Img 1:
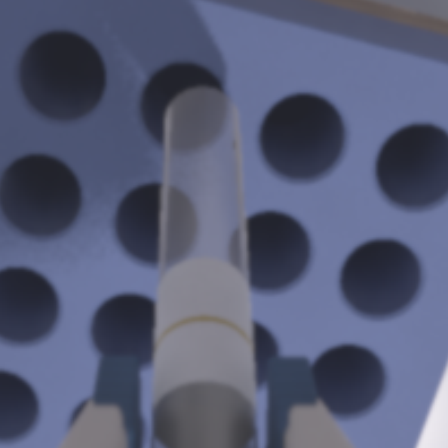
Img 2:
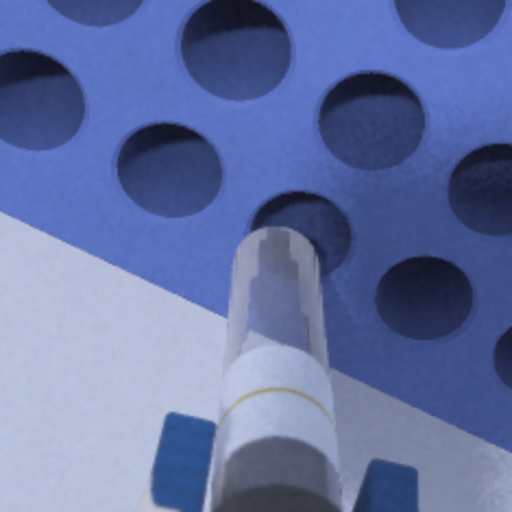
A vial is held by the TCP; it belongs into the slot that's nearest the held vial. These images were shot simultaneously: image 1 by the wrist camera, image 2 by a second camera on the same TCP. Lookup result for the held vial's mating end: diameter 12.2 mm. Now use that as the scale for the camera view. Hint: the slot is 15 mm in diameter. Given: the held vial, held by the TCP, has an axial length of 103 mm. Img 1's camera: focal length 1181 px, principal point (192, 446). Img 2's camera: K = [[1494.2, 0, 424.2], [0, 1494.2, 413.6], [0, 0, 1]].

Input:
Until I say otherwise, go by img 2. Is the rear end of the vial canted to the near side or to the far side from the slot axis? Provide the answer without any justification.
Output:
Near side
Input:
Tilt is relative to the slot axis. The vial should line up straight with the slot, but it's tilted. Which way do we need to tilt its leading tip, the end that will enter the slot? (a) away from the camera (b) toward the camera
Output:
b
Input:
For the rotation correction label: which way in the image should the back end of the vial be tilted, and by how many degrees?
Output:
Left, 2°
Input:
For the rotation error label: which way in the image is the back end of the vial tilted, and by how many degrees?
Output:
Right, 2°
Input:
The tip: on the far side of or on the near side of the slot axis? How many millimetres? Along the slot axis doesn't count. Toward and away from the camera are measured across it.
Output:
Near side, 1 mm
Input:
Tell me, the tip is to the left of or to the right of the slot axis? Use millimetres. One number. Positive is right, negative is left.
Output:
-3
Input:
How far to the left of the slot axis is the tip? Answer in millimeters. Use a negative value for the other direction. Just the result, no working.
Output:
3
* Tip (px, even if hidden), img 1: (202, 119)
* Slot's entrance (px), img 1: (183, 107)
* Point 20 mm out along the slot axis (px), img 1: (182, 133)
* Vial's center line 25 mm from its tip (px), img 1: (202, 196)
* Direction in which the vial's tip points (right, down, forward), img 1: [0.00, -0.66, 0.75]
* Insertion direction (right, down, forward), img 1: [0.00, -0.45, 0.89]
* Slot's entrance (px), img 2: (300, 239)
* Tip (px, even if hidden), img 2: (275, 266)
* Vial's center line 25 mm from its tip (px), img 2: (276, 322)
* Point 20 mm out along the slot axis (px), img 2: (293, 312)
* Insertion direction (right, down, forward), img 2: [-0.02, -0.59, 0.81]
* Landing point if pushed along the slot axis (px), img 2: (279, 233)
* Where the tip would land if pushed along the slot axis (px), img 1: (202, 108)
